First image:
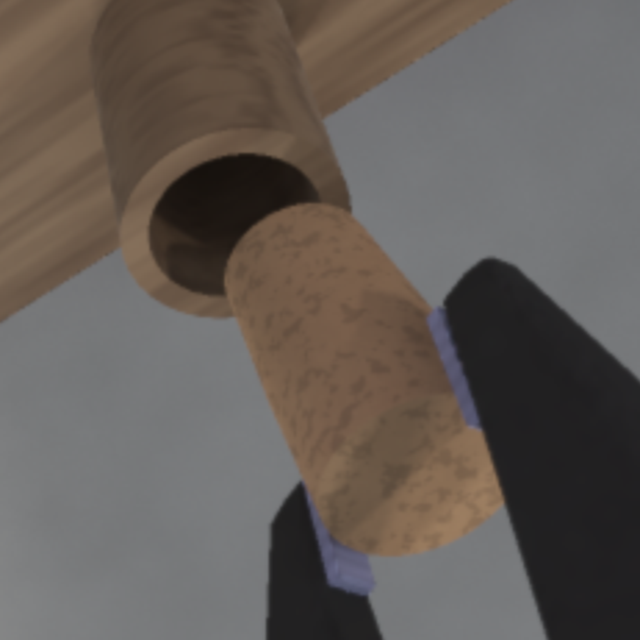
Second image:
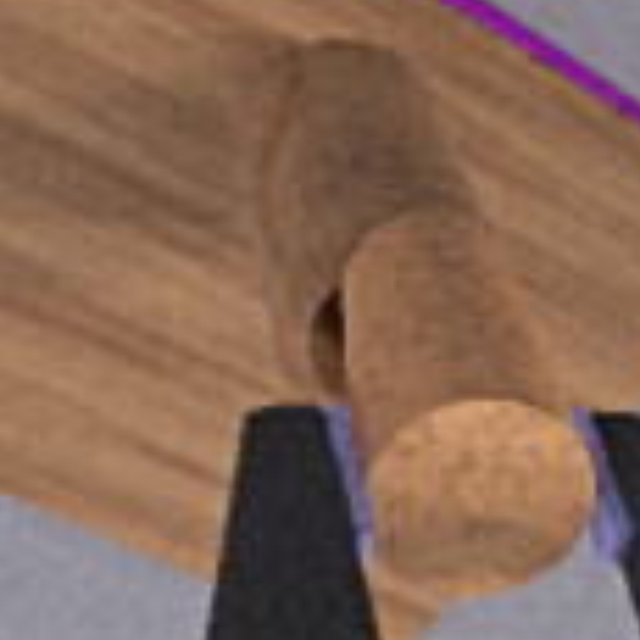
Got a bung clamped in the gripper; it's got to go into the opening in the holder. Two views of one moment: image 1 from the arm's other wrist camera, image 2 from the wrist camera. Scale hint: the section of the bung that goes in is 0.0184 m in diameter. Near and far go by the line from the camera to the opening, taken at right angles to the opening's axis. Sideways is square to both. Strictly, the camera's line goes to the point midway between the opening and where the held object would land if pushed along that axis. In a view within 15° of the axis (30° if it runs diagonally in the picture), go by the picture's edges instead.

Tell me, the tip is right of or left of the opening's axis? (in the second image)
right

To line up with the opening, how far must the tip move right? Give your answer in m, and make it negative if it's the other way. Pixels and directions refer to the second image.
-0.004

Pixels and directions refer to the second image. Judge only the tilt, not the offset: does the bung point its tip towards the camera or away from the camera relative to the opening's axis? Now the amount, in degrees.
8° away

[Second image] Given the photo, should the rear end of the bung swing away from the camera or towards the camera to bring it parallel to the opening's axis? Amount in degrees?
8° away

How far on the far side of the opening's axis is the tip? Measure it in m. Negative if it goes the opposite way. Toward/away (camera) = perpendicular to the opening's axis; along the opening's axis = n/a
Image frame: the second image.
-0.007

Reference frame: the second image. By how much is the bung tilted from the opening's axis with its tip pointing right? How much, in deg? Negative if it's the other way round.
2
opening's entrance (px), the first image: (234, 227)
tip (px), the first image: (297, 267)
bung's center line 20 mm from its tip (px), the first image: (361, 376)
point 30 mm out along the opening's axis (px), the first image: (283, 407)
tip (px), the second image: (425, 286)
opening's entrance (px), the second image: (399, 337)
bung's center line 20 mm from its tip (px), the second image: (453, 398)
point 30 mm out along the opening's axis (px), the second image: (461, 543)
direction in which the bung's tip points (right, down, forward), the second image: [0.13, -0.55, 0.82]
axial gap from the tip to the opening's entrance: 0.002 m
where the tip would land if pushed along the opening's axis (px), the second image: (420, 273)
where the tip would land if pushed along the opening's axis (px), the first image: (293, 255)

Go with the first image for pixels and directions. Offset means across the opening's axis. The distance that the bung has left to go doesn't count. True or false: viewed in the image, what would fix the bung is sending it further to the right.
False
